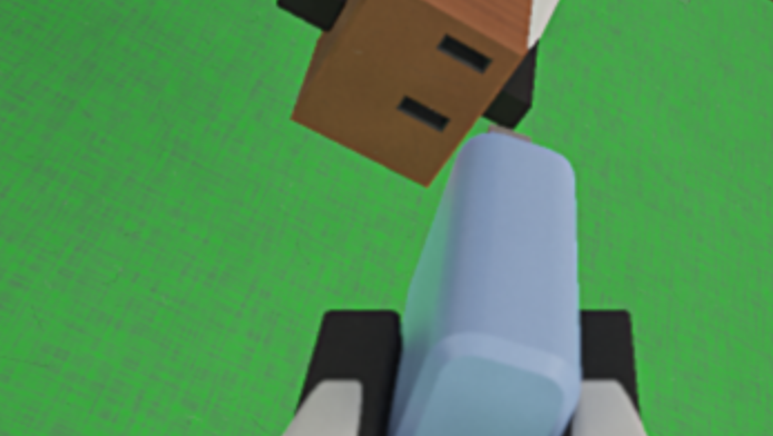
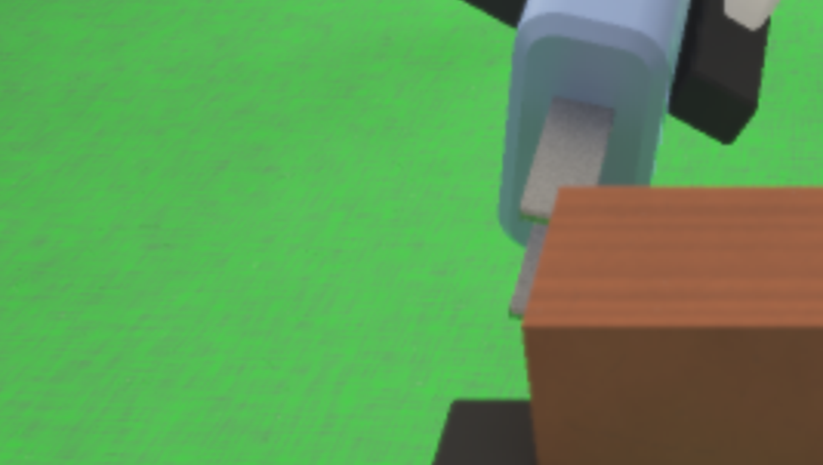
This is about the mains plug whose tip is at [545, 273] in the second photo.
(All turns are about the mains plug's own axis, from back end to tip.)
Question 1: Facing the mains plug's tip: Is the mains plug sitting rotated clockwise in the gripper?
No
